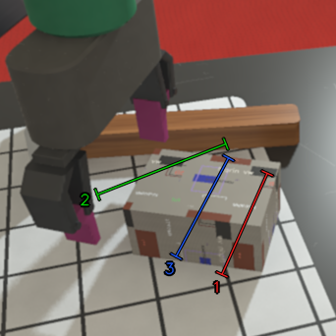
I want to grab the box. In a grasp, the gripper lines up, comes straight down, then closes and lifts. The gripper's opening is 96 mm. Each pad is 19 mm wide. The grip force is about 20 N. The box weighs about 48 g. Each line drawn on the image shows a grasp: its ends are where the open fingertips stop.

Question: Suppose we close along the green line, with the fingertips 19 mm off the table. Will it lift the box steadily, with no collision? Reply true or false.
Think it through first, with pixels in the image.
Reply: Open fingertips: [97, 194] and [225, 144]
Way in: clear.
The fingers overlap it by 19 mm from their tips.
They meet a corner or a slope.
That's too steep for friction to hold.
Answer: false
